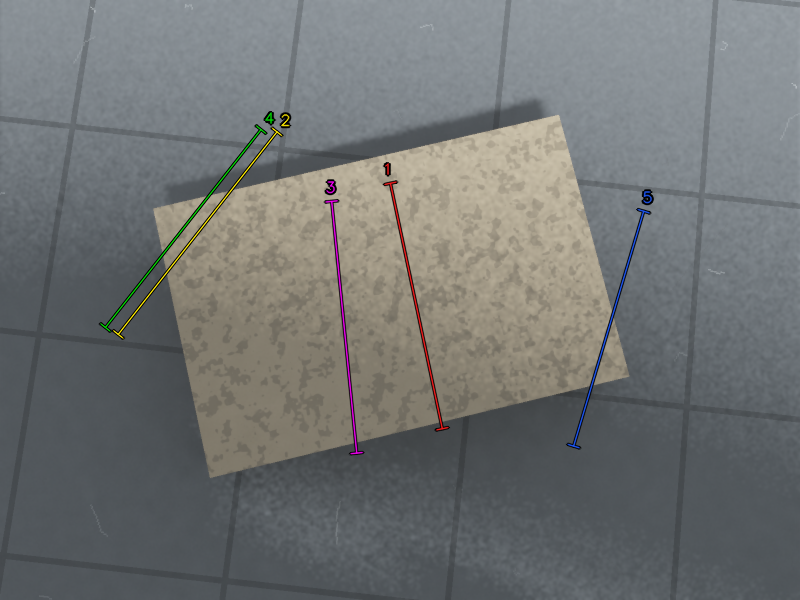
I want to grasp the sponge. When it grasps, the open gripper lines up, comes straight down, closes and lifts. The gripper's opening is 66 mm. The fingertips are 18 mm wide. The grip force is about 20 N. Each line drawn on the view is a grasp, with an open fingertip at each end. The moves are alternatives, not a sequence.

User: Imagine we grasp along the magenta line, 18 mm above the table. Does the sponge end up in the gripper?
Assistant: No.

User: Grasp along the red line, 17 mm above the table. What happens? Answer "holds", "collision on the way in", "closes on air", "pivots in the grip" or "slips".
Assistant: collision on the way in

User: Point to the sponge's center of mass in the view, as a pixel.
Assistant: (389, 299)
